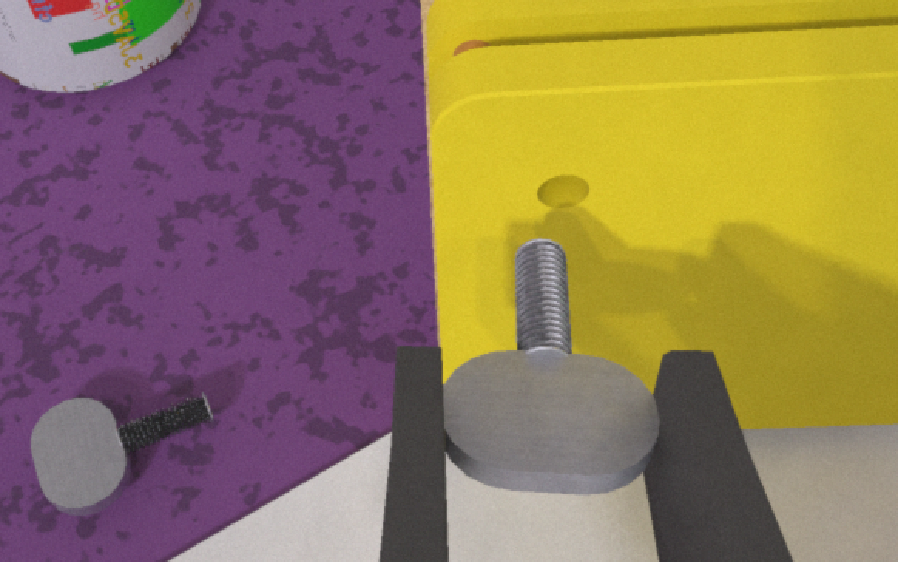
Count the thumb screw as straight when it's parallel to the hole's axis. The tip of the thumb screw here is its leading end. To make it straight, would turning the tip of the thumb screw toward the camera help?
Yes
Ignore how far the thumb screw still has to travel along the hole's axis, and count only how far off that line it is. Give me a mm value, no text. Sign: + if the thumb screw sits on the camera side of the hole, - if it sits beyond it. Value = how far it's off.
1.8
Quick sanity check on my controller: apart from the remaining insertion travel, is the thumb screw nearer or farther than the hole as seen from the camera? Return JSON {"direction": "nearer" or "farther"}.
{"direction": "nearer"}
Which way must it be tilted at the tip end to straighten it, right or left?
left
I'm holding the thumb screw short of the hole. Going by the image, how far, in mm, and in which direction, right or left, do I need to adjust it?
3.5 mm, right
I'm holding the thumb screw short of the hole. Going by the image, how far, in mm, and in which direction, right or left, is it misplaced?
3.5 mm, left
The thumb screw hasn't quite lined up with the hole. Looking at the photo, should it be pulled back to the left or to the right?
It should be pulled back to the right.
